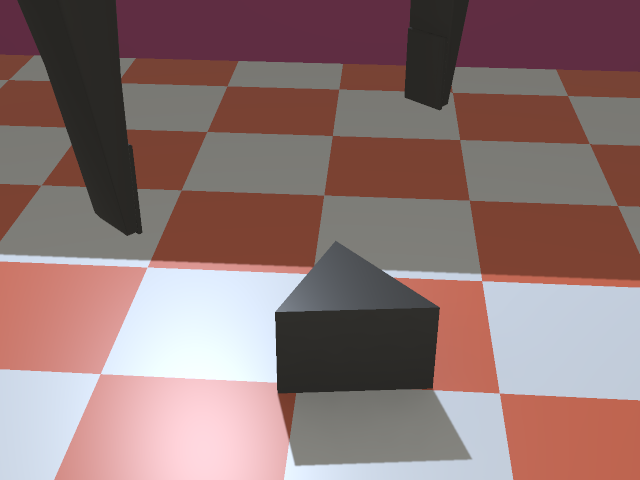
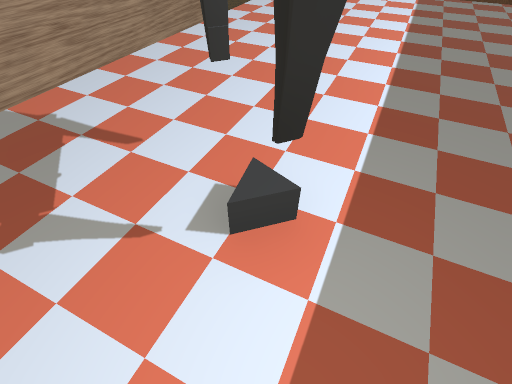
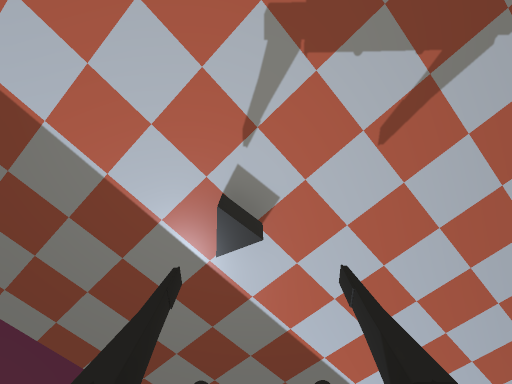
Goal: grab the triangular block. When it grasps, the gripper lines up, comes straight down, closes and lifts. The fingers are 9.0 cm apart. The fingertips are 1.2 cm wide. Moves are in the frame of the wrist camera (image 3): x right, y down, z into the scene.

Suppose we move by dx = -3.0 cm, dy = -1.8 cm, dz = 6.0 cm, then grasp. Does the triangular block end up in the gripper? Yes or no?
Yes

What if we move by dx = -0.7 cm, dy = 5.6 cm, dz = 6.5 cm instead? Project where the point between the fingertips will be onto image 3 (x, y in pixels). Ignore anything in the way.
(250, 316)

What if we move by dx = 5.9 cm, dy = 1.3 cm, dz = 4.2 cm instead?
(339, 272)

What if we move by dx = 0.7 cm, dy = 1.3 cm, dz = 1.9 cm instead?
(269, 284)

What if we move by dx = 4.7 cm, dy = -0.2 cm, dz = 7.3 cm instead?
(313, 243)
